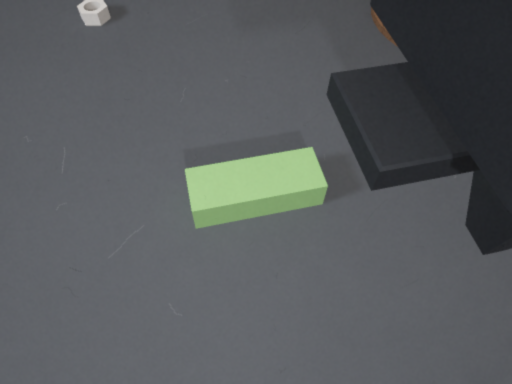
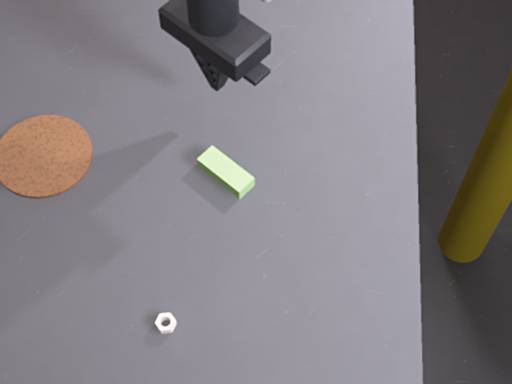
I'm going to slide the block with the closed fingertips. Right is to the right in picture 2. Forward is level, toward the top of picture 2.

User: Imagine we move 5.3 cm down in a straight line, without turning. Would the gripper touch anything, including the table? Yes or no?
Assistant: Yes
